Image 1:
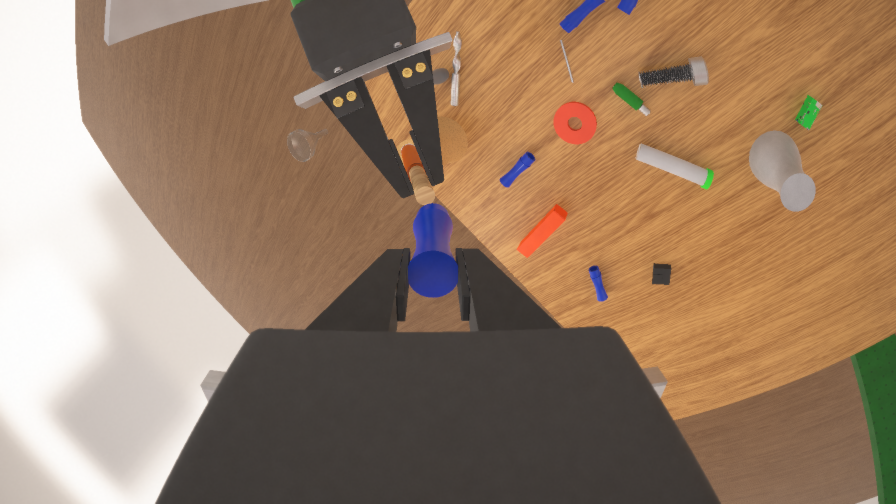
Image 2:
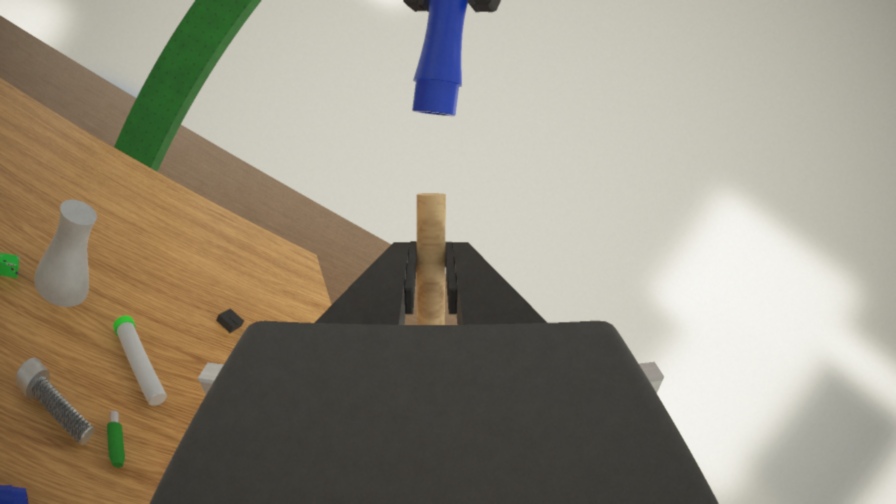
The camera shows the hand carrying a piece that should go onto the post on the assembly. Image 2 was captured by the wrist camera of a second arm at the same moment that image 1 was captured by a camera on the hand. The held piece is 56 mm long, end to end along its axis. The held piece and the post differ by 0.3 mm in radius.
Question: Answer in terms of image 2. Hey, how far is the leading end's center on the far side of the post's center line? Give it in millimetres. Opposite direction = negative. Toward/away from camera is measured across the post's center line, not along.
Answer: 3

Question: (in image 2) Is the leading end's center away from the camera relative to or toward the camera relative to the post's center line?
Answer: away

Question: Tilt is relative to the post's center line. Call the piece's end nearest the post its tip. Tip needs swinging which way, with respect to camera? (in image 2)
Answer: Toward the camera.

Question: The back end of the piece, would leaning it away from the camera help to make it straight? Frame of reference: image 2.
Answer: Yes

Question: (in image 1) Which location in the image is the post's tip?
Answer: [425, 195]

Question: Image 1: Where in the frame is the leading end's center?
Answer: [432, 219]

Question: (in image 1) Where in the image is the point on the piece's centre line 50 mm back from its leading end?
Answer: [432, 266]

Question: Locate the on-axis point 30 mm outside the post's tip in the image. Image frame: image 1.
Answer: [432, 214]

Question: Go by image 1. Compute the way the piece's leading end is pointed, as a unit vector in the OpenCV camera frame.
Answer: [-0.04, -0.41, 0.91]

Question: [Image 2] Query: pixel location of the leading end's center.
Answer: [433, 113]

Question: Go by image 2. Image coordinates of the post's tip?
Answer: [431, 194]

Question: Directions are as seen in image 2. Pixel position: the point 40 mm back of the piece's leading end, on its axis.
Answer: [447, 8]

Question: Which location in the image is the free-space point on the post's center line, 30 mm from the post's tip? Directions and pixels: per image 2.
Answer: [431, 108]

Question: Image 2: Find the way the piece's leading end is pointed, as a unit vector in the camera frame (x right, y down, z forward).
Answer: [-0.12, 0.95, 0.28]

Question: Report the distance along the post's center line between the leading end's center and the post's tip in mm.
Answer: 29 mm

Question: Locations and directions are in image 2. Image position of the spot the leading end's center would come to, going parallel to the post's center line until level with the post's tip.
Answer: [432, 193]

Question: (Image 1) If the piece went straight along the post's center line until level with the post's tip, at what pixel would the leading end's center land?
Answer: [426, 201]

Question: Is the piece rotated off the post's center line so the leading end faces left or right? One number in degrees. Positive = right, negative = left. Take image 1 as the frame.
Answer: 6.4

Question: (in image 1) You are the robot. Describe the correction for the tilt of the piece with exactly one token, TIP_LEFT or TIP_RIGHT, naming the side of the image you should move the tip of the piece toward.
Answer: TIP_LEFT

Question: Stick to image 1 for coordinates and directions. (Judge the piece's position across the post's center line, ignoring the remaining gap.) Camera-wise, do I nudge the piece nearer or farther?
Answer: nearer

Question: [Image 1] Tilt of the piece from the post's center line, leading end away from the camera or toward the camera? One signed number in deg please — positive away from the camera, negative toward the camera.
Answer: 2.7
